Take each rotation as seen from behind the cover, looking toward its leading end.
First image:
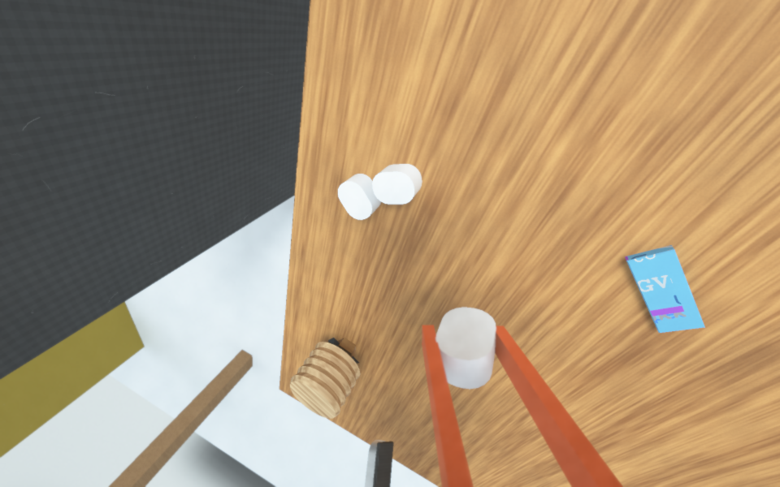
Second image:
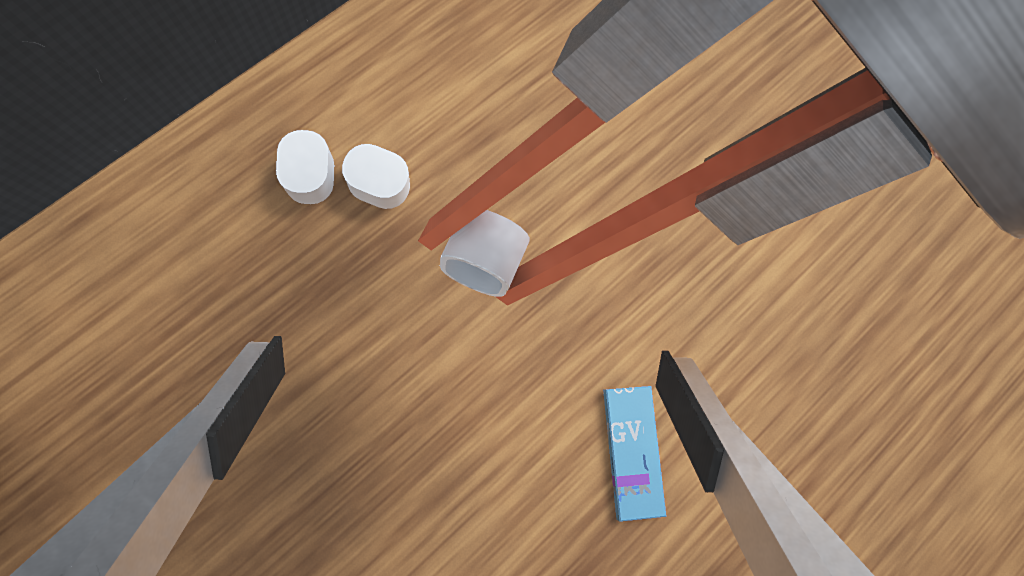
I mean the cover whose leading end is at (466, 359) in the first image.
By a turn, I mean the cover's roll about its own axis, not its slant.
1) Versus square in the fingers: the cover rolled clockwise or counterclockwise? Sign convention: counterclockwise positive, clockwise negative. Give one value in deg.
-21
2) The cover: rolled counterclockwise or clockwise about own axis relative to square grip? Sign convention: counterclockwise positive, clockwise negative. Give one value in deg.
-21
